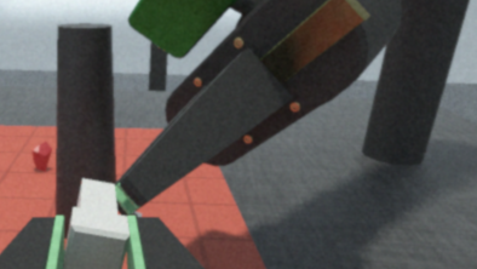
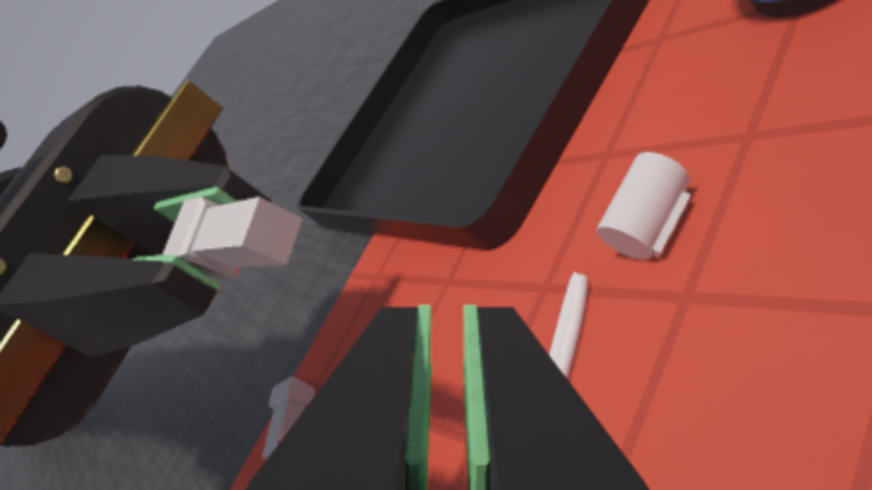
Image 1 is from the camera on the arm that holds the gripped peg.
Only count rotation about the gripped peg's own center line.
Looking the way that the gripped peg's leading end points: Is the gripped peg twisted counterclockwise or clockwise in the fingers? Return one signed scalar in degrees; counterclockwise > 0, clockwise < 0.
-11

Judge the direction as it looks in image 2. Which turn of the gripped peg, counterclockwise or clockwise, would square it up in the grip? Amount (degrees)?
11° clockwise

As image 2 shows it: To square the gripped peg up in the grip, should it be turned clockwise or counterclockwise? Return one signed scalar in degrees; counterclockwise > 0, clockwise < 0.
-11
